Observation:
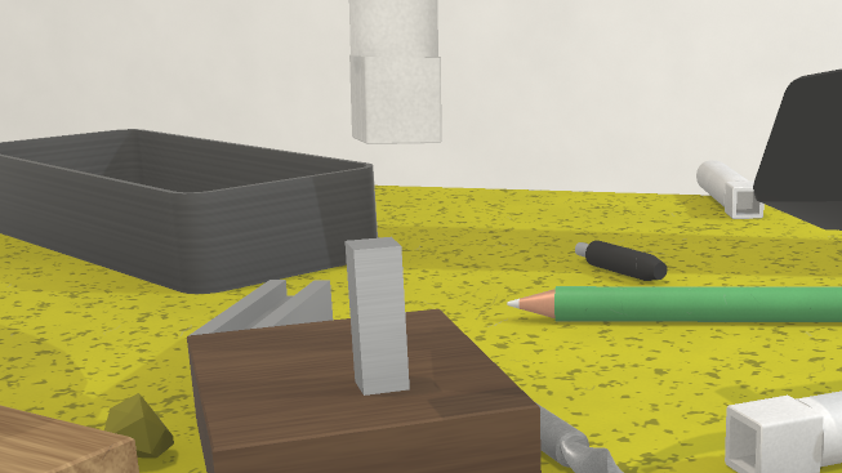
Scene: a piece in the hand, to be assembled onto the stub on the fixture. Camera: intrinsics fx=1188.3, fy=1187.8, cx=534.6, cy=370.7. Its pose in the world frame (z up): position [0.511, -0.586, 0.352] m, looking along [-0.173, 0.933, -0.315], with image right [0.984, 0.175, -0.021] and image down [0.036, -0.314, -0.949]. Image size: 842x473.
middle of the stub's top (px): (372, 243)
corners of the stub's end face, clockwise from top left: (344, 240), (391, 236), (401, 245), (353, 250)
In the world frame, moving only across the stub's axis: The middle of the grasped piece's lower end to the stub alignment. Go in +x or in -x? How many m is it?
-x, 0.009 m
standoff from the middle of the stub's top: 0.023 m
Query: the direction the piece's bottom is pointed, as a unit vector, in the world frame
[-0.03, -0.04, -1.00]
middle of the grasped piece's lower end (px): (396, 140)
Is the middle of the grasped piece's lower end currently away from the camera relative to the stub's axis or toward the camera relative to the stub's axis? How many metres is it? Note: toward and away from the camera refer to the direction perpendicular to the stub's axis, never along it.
toward, 0.012 m
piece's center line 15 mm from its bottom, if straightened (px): (391, 62)
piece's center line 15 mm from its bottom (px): (394, 62)
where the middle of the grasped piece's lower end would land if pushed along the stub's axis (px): (402, 254)
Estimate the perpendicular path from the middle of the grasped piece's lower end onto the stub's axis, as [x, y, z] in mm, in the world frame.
[-9.5, 9.8, 0.0]
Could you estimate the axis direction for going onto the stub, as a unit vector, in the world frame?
[0.00, 0.00, -1.00]
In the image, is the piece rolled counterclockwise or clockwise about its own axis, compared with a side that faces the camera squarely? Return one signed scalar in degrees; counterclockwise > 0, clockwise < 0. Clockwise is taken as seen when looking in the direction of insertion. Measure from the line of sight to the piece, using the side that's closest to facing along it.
+14
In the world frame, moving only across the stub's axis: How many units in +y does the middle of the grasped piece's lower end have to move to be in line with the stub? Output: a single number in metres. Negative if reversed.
+0.010
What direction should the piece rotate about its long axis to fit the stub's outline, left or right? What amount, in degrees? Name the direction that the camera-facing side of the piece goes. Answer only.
left, 1°
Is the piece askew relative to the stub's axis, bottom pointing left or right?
left
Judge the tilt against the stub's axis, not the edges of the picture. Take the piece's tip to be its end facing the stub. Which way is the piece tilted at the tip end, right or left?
Left
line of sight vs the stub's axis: 78°
